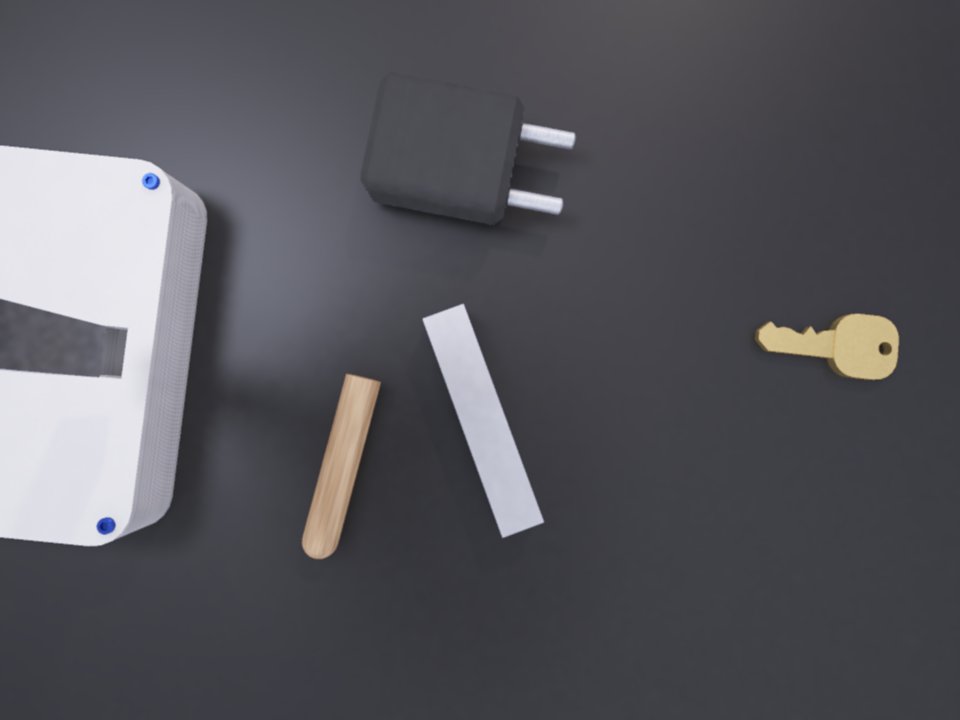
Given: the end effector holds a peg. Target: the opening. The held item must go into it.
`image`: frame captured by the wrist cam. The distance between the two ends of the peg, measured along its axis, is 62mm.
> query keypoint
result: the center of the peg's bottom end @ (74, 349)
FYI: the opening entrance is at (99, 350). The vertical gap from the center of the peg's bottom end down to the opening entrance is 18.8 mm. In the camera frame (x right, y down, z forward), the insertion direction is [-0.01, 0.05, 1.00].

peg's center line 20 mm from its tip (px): (11, 339)

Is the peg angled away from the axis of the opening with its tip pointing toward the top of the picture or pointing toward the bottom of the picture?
down

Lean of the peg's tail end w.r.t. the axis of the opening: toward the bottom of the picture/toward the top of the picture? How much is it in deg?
up, 3°
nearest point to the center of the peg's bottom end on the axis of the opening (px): (41, 345)

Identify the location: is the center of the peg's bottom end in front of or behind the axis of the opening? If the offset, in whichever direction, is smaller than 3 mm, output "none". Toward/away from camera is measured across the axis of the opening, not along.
in front

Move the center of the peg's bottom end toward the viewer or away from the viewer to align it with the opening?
away

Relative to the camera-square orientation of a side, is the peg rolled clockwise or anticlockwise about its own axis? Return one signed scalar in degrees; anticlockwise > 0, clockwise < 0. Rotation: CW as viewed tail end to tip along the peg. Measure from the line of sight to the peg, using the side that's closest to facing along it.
6

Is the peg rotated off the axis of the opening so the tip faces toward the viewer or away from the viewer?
away

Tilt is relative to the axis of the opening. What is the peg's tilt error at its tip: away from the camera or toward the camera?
The tip is off by 7° away from the camera.
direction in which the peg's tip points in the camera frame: [-0.13, 0.08, 0.99]
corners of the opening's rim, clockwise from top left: (76, 322), (128, 327), (121, 379), (69, 374)
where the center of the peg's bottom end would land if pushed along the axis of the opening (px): (127, 354)
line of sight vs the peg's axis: 29°

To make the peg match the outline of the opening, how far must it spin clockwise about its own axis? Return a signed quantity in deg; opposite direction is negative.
2
